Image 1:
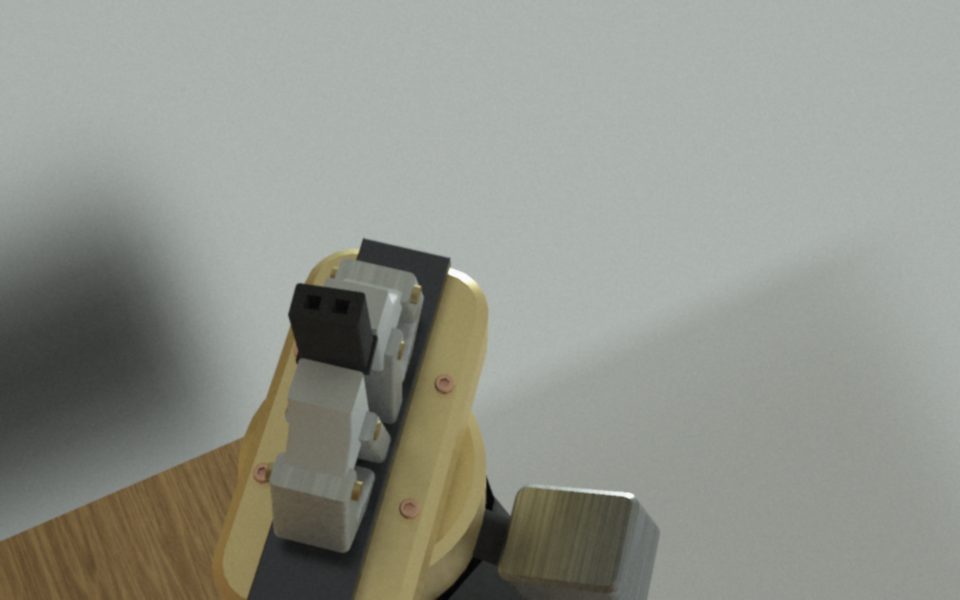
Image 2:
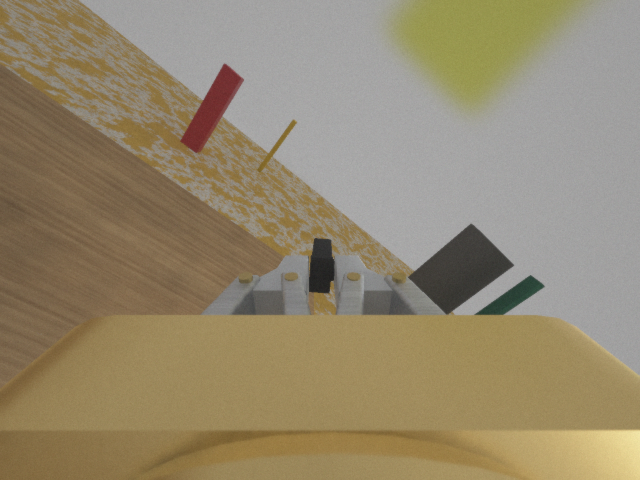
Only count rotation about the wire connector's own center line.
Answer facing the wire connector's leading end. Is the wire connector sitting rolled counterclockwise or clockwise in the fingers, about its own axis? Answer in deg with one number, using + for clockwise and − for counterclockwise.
-4

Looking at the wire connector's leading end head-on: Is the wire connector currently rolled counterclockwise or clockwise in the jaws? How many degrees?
4° counterclockwise

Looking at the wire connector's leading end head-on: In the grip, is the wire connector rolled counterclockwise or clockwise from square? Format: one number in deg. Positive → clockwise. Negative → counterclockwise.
-4
